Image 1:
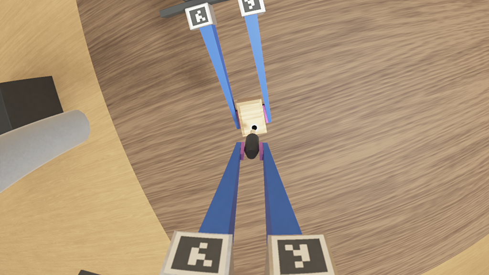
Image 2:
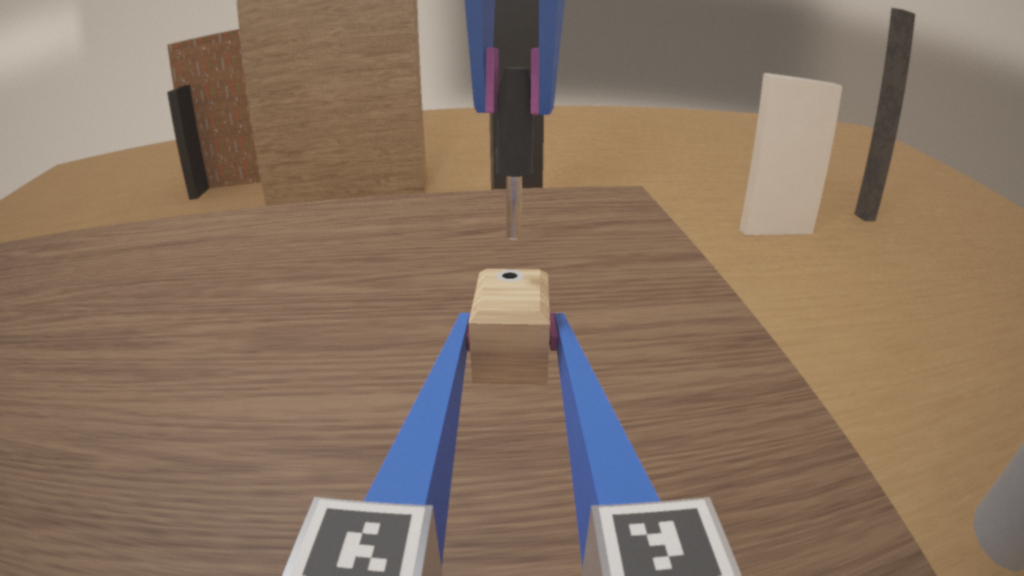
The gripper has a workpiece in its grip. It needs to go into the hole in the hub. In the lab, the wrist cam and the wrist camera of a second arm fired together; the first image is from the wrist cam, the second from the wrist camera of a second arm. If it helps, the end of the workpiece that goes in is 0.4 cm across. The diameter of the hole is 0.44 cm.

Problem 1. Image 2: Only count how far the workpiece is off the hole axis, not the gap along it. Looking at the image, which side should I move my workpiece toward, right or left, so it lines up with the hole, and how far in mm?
Left, 1.0 mm

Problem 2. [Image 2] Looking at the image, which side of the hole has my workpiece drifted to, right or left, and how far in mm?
Right, 1.0 mm

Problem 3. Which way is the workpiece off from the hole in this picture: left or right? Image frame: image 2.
right
